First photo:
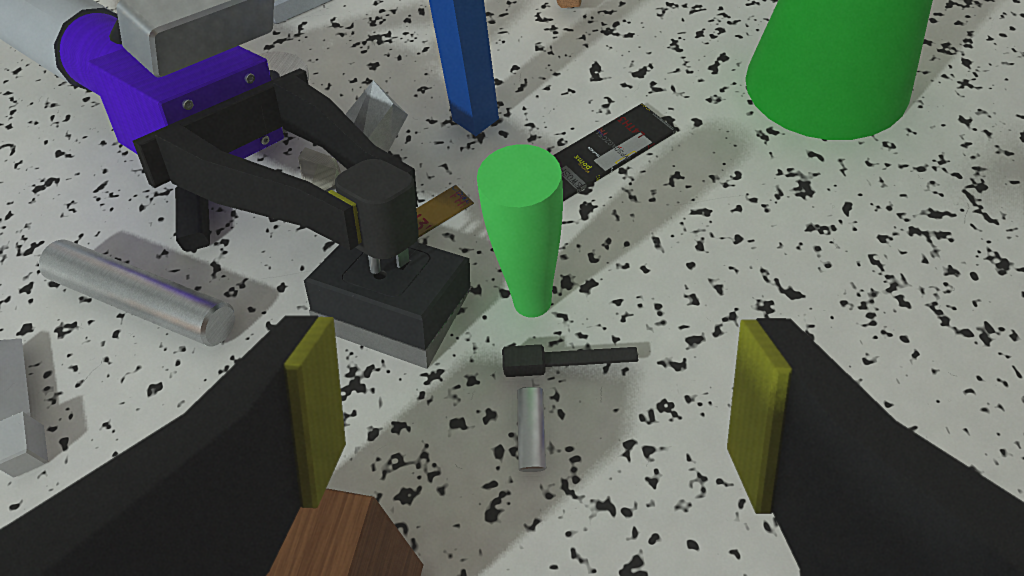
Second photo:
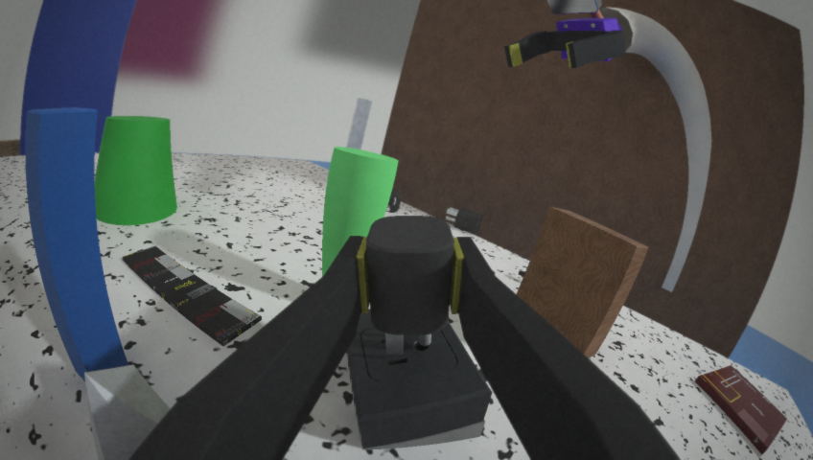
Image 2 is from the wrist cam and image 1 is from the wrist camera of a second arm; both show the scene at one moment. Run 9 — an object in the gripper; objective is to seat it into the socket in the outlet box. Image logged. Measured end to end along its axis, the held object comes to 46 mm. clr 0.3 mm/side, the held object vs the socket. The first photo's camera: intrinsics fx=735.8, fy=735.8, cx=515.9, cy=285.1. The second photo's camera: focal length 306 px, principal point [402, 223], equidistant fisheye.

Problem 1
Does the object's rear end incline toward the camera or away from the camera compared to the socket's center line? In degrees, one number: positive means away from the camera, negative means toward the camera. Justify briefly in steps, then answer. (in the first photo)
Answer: If it were straight, the object would be seen about 50° from end-on
It's seen about 50° from end-on
Its rear end leans 50 - 50 = 0°
=> 0
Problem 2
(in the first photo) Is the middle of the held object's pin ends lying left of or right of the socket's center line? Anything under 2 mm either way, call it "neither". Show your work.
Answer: Leading end at [385, 264], socket at [386, 267]
Gap along the axis ≈ 2.5 mm
Pushed straight in, it lands at [385, 268]
Its miss has a component of 1.1 px left
Scale that way ≈ 2.22 px/mm
Offset = 1.1 / 2.22 = 0.5 mm
=> neither
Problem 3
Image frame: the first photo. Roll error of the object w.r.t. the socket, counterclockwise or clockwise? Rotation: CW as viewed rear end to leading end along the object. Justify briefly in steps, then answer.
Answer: Across its leading end, its midline runs from [372, 273] to [398, 255]
Matched to the socket, that would run from [375, 275] to [394, 253]
So it's rolled about 15° clockwise
=> clockwise
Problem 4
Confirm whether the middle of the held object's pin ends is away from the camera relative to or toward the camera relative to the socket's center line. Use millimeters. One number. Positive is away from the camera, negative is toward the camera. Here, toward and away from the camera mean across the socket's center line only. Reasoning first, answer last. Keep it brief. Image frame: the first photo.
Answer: The first photo: leading end at [385, 264], socket at [386, 267]
The second photo: leading end at [409, 342], socket at [406, 347]
Let g be the gap along the axis, d the offset away from the first photo's camera, and s the offset to the right in the first photo
s ≈ -0.5 mm
In the first photo it looks 1.3 mm out along the axis: 0.76 g + 0.65 d = 1.3
In the second photo it looks 2.1 mm out along the axis: 0.73 g - 0.53 d + 0.44 s = 2.1
Solving: g = 2.5 mm, d = -0.9 mm
=> -0.9
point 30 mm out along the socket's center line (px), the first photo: [380, 214]
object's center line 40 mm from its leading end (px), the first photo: [376, 192]
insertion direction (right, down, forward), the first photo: [-0.02, 0.74, 0.68]
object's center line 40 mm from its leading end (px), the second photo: [410, 248]
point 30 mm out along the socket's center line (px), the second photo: [406, 282]
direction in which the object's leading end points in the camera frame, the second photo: [0.00, 0.94, 0.34]
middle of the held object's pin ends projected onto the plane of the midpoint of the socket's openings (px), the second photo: [409, 347]
